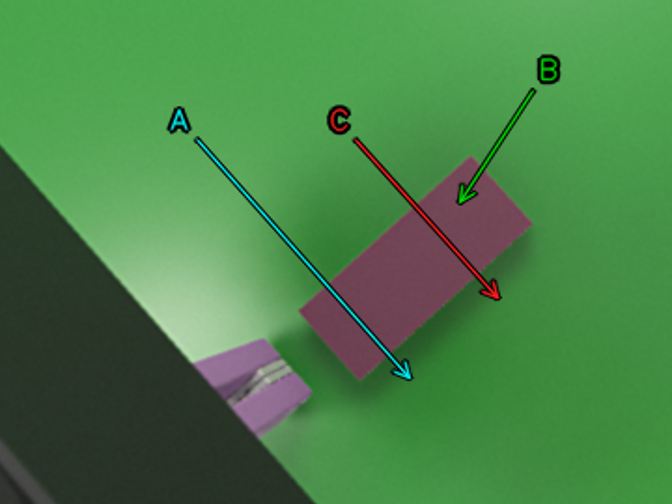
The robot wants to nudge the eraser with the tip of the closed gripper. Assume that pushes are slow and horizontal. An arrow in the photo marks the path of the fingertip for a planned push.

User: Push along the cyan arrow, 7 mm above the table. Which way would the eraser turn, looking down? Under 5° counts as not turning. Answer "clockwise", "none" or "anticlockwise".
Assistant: anticlockwise
